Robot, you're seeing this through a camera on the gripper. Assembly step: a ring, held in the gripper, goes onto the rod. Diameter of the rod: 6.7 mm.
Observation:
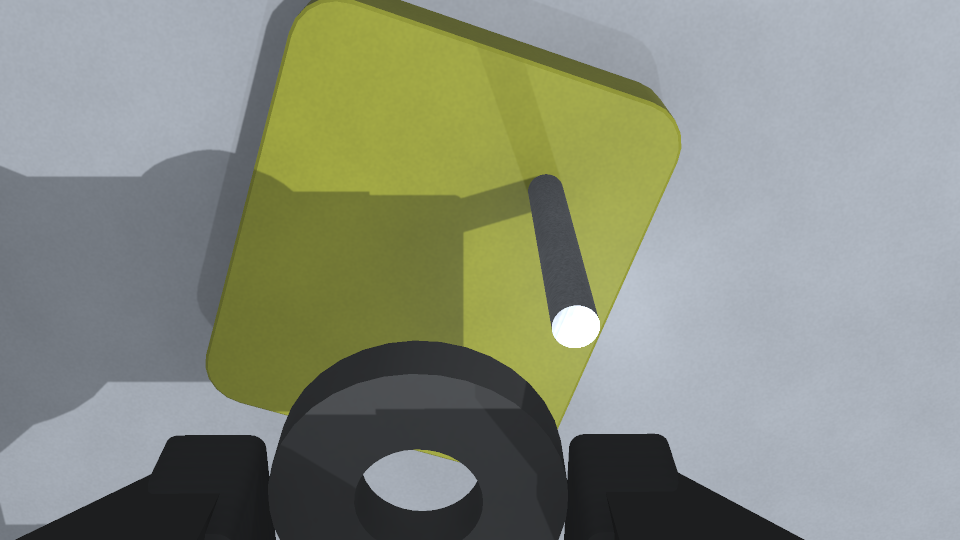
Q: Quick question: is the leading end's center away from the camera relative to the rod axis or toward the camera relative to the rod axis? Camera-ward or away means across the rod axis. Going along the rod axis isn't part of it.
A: toward

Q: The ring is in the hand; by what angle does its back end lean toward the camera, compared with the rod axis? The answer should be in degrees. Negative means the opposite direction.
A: 0

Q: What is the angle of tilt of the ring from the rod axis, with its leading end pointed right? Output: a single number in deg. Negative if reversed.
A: 0
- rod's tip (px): [575, 326]
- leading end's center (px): [421, 462]
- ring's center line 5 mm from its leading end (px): [419, 491]
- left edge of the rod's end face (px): [551, 328]
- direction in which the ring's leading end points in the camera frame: [-0.02, -0.42, 0.91]
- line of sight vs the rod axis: 29°

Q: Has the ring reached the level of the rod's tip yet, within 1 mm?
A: no
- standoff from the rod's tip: 32 mm
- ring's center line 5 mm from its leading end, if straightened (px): [419, 491]
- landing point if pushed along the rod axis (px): [430, 322]
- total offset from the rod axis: 20 mm
